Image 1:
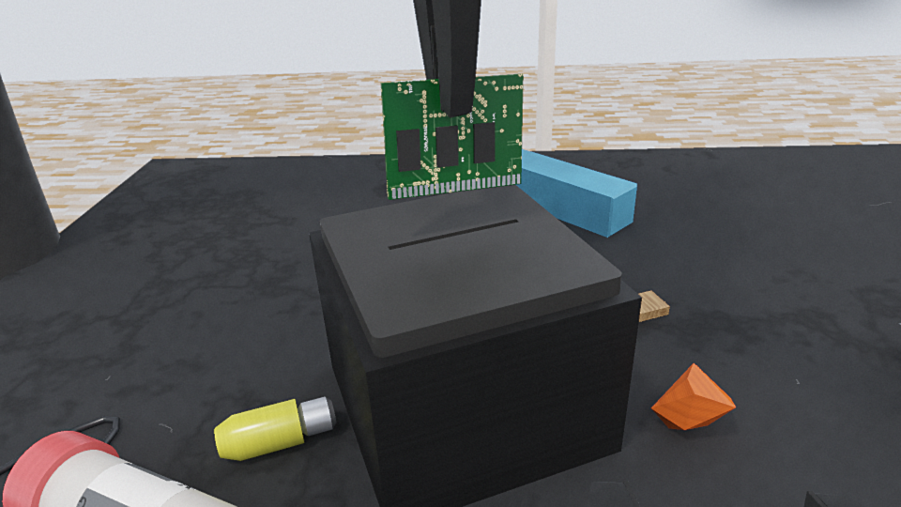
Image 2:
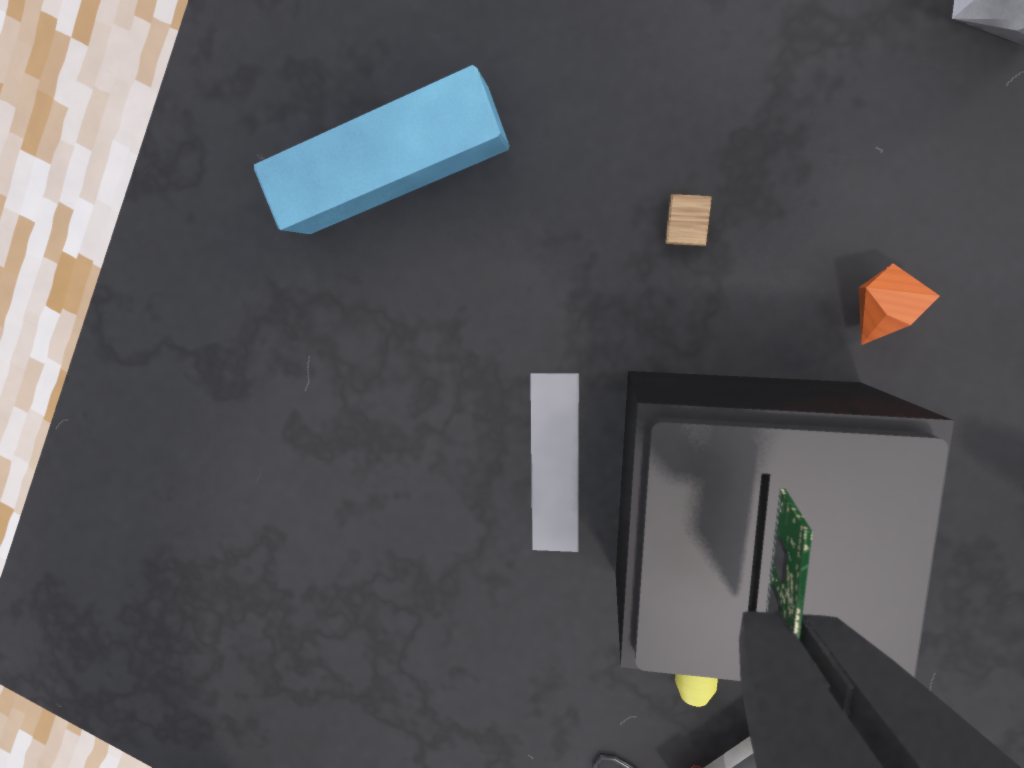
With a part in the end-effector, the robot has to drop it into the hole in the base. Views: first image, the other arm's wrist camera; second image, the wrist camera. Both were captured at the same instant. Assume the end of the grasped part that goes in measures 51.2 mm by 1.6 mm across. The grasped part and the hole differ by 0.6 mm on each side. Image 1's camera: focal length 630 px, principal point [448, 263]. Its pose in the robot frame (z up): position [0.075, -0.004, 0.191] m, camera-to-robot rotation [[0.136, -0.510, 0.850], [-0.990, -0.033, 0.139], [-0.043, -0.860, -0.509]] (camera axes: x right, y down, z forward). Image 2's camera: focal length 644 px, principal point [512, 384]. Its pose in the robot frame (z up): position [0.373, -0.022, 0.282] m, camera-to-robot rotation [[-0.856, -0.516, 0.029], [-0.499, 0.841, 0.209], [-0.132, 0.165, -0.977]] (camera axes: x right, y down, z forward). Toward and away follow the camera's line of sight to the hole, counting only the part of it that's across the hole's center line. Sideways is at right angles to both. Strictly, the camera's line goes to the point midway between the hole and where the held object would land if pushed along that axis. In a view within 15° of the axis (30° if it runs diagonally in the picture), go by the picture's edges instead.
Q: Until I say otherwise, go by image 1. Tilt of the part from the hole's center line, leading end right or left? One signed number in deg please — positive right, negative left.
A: -1.1

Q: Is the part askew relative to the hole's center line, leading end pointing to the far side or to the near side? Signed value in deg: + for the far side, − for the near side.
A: -8.0

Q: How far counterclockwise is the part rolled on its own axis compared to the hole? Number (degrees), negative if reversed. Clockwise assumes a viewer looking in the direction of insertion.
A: -1.3

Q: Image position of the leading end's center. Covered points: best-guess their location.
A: [456, 191]

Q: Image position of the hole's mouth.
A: [455, 233]

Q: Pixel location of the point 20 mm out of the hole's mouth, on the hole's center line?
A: [453, 185]

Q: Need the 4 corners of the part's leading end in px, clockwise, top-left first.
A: [389, 198], [518, 183], [519, 184], [390, 200]

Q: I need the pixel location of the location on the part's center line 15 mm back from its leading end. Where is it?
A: [455, 150]

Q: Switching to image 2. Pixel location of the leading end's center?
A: [772, 573]

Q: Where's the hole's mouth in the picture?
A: [758, 552]

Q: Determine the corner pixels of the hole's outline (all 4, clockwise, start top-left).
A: [761, 473], [770, 473], [754, 628], [746, 627]

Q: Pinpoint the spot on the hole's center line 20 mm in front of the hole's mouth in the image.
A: [774, 581]

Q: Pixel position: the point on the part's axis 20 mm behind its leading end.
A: [783, 601]

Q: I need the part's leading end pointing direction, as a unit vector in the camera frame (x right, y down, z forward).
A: [0.25, -0.09, 0.96]

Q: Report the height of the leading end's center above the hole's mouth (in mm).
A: 17.3 mm

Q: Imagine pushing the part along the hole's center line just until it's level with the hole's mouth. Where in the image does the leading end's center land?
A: [758, 548]

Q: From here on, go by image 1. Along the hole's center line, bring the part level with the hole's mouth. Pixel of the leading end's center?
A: [458, 233]

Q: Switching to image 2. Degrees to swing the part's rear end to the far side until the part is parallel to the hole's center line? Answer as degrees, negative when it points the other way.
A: 7.1

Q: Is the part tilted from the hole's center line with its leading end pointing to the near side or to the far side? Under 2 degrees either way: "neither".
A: far side
